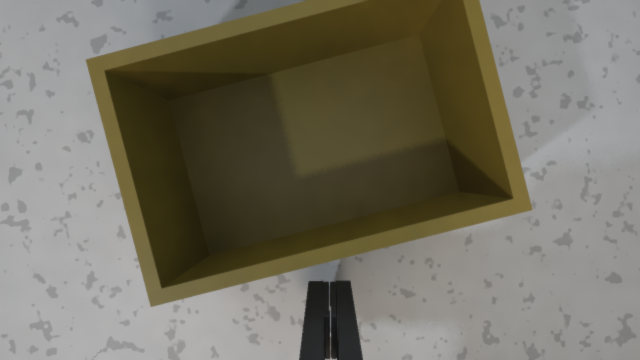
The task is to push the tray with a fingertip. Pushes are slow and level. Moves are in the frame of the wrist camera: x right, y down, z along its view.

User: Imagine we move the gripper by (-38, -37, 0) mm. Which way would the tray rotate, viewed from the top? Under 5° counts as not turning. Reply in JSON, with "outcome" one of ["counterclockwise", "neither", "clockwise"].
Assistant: {"outcome": "clockwise"}
